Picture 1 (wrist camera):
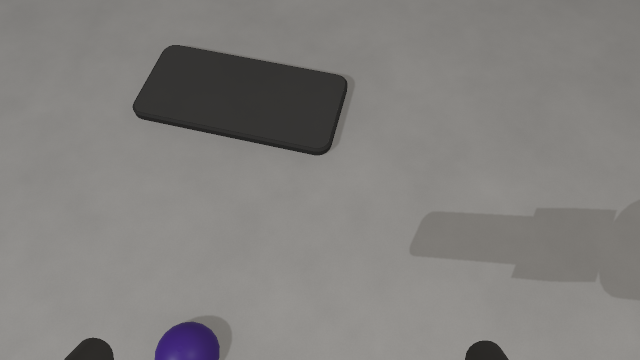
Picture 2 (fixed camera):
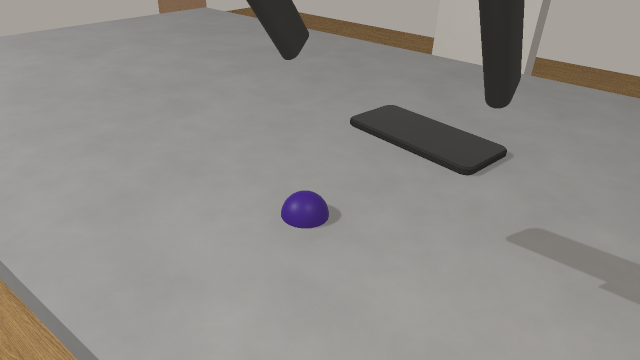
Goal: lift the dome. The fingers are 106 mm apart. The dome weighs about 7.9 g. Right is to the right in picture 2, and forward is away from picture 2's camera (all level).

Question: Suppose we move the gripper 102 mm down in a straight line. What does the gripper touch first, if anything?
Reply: Nothing
